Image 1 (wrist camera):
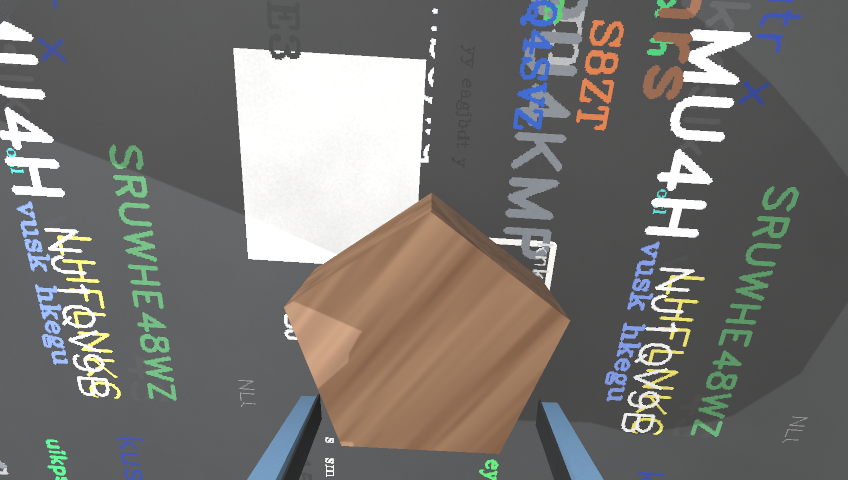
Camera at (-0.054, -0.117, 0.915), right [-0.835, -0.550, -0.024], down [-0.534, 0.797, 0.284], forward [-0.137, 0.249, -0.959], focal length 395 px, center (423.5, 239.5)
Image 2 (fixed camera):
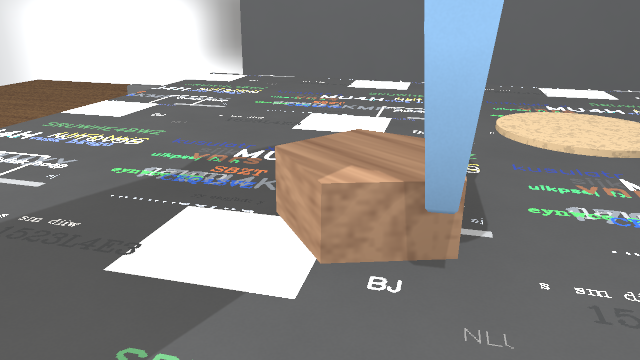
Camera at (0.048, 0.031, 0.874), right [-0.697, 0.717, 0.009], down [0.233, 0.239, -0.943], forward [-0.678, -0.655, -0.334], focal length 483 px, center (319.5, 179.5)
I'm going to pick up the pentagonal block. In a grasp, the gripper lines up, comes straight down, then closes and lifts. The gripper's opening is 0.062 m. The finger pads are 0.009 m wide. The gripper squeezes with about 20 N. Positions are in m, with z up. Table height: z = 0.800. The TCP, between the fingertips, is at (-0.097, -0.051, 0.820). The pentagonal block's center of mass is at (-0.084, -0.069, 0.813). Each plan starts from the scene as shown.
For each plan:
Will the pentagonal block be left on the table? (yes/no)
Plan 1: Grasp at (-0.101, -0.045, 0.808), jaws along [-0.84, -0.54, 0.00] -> no
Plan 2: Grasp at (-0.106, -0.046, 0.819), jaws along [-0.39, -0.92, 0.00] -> yes
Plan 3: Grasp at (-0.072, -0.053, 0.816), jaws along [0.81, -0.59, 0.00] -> no
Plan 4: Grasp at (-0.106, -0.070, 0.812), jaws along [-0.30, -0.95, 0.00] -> yes
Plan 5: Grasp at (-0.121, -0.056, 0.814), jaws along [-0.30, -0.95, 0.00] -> yes
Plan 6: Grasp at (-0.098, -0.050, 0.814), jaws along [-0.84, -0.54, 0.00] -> no
